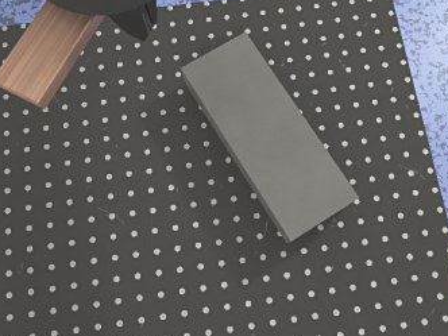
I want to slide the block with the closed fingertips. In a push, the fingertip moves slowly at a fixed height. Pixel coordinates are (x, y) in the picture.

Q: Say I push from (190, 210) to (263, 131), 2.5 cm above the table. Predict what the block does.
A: It slides along with almost no turn.
